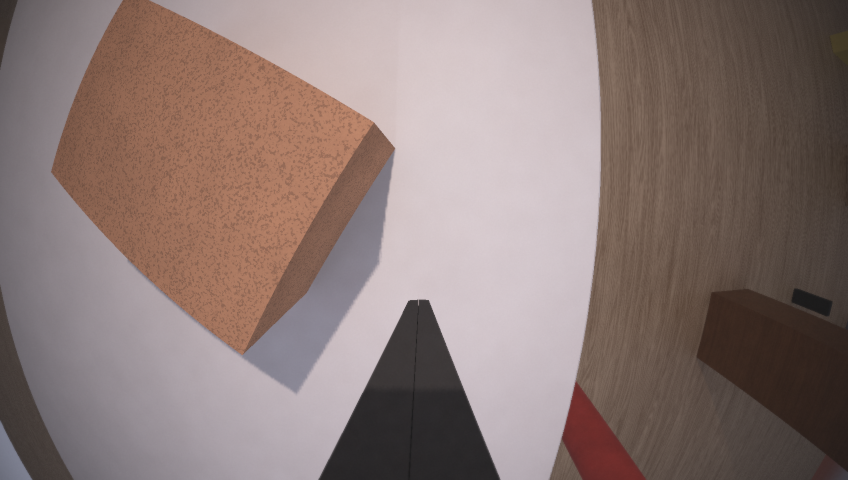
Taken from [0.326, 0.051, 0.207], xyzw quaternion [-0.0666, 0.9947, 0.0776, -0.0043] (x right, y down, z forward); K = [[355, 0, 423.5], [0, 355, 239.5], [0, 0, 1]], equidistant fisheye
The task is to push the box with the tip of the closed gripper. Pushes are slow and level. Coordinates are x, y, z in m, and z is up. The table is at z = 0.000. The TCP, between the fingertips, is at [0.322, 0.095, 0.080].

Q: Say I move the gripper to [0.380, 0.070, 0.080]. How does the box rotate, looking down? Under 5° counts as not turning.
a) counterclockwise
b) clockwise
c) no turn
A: c

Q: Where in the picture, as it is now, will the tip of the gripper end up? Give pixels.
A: [276, 218]

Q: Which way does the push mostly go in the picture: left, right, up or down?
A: left

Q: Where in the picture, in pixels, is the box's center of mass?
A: [210, 152]

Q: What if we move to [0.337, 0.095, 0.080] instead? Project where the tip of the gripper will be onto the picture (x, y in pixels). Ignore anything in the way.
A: [377, 298]

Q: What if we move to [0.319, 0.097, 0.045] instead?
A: [424, 284]

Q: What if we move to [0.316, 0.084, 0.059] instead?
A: [436, 265]

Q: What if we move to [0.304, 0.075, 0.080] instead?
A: [473, 257]
